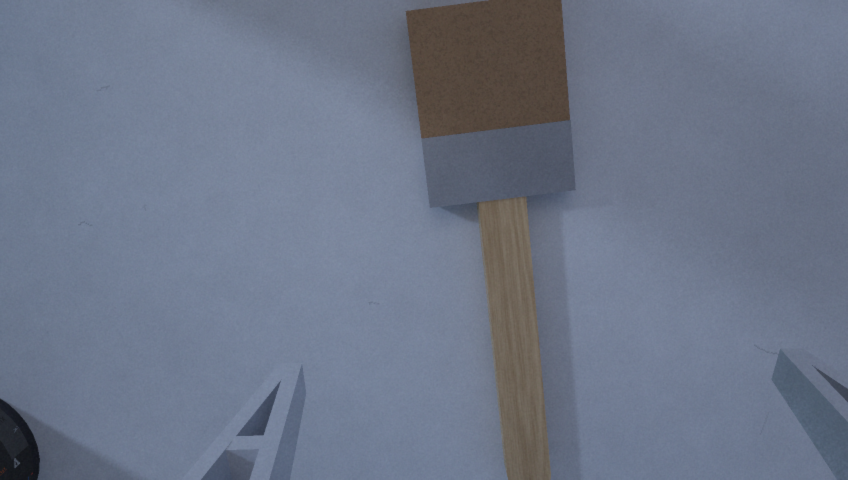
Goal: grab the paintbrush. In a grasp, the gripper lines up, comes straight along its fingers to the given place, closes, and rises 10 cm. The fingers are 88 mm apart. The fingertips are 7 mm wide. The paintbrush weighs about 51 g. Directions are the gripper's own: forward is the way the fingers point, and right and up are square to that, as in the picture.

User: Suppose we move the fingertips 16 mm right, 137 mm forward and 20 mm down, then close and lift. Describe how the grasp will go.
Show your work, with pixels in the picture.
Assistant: Open fingertips: (404, 187) and (632, 180)
Their height above the table: 4 mm
Way in: clear.
The fingers overlap it by 10 mm from their tips.
Width at the pads: 54 mm
Once gripped, the pads press on it head-on.
Weight: about 51 g
Center of mass: (501, 202)
The pads can hold that.
Answer: It's held firmly, and lifts cleanly.
